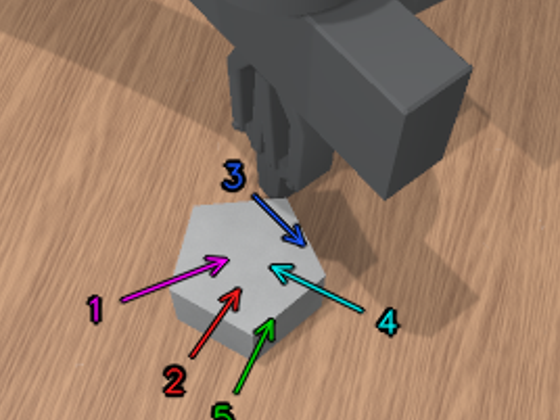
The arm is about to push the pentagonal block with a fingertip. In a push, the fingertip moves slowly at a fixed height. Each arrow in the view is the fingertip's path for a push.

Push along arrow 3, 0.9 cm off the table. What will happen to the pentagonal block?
It slides, and turns clockwise by about 35° (seen from above).
